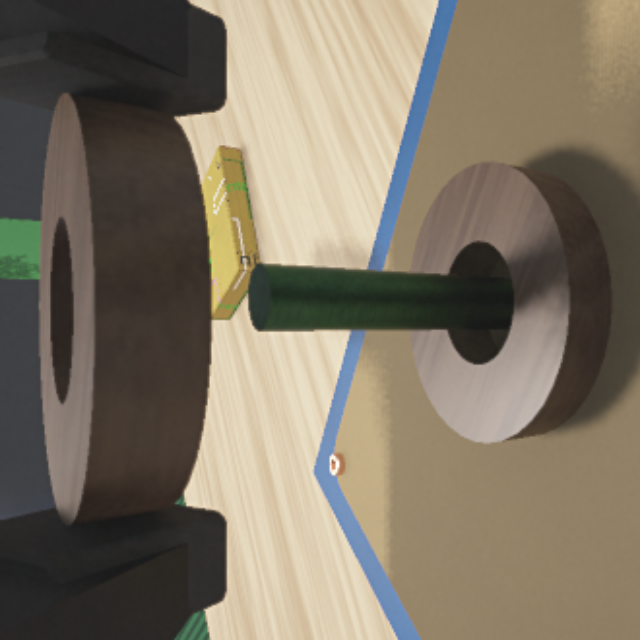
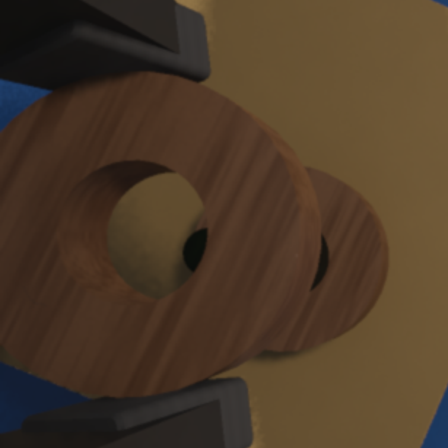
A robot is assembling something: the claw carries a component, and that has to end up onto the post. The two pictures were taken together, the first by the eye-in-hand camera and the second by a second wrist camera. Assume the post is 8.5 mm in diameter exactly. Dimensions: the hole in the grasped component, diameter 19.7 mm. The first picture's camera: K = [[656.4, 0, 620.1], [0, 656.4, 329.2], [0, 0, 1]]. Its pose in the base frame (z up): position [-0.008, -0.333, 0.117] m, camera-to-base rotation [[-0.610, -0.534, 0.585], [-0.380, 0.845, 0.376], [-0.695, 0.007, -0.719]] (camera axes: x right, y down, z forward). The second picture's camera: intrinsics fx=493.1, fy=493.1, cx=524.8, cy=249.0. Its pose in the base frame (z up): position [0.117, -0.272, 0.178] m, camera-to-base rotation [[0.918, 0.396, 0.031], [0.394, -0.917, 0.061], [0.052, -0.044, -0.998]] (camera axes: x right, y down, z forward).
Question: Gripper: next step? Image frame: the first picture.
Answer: It's lined up and straight, so push it straight on.
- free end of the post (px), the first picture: (258, 297)
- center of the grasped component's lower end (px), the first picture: (158, 311)
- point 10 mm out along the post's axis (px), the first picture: (162, 294)
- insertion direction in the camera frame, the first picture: [0.70, -0.01, 0.72]
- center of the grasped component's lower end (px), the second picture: (174, 236)
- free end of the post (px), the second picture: (208, 252)
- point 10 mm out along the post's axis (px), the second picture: (169, 249)
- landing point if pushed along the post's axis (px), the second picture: (213, 240)
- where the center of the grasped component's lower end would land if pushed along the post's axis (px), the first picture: (256, 312)
